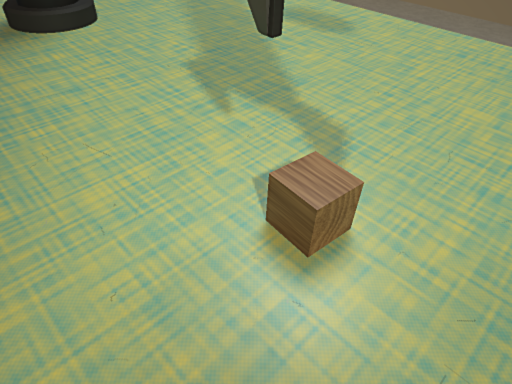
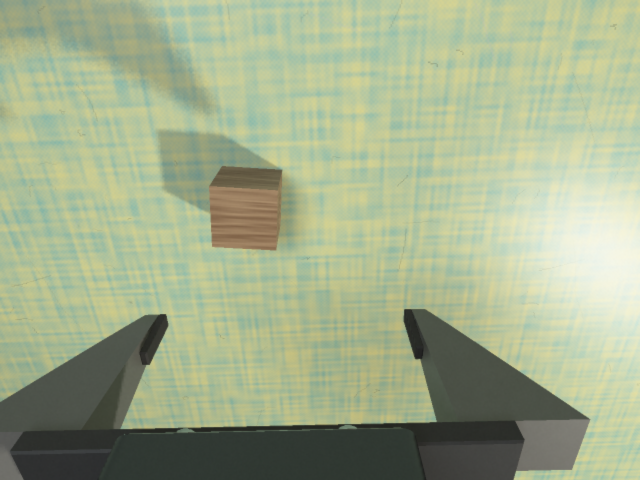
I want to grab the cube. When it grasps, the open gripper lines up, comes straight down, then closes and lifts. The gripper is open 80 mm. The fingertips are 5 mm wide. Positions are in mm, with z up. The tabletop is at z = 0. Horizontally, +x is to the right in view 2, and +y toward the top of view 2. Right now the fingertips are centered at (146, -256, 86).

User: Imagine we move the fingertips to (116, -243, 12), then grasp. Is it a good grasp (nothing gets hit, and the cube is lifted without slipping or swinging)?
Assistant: Yes

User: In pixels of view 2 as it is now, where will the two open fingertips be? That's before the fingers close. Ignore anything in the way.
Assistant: (148, 202) and (315, 199)

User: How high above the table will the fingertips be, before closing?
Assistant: 12 mm
